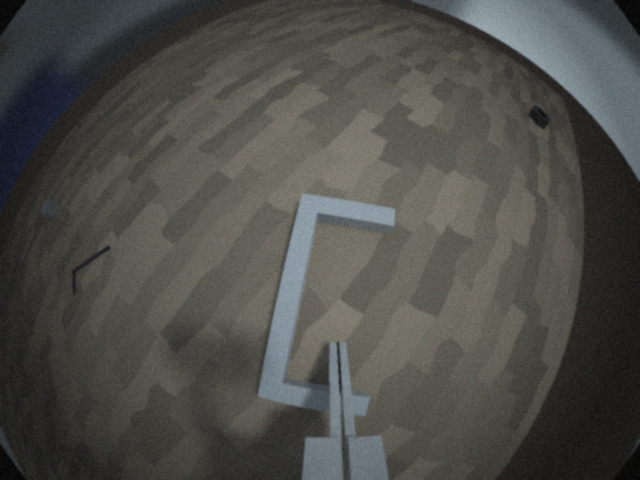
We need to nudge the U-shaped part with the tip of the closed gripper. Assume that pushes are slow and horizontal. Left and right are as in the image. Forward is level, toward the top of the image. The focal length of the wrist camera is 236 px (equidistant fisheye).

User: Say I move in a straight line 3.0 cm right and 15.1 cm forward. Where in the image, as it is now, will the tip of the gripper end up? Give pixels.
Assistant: (366, 167)

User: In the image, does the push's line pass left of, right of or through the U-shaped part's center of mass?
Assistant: Right of it

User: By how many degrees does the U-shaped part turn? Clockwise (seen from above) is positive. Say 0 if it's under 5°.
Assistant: -9
